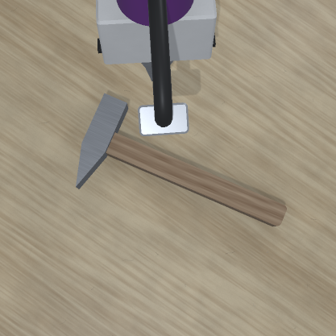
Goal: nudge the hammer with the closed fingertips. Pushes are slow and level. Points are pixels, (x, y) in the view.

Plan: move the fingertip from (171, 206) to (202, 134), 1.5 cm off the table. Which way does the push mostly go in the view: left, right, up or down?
up

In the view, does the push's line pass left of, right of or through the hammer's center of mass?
Right of it

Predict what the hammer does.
It slides, and turns counterclockwise by about 35° (seen from above).
